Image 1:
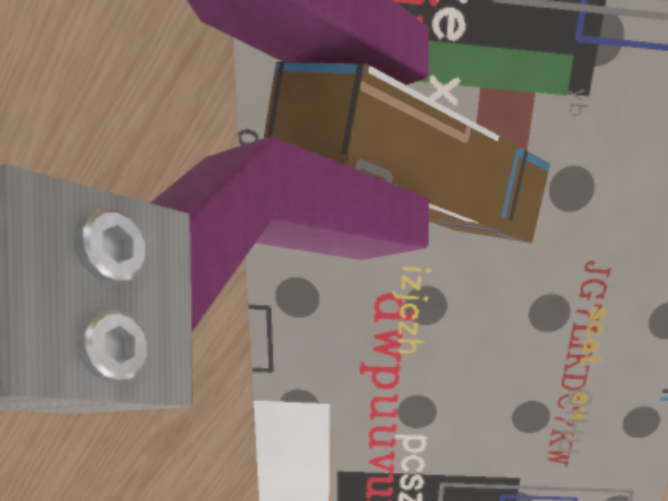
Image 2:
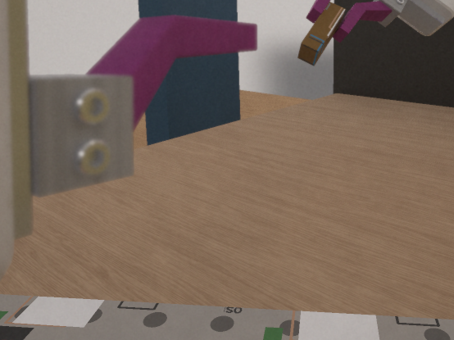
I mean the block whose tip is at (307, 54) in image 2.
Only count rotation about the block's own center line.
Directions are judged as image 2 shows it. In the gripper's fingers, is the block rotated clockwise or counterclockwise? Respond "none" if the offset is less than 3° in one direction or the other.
Counterclockwise
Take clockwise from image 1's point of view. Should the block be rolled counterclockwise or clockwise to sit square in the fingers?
Counterclockwise
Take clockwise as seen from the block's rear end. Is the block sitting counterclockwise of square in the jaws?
No
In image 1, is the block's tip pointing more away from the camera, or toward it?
Away
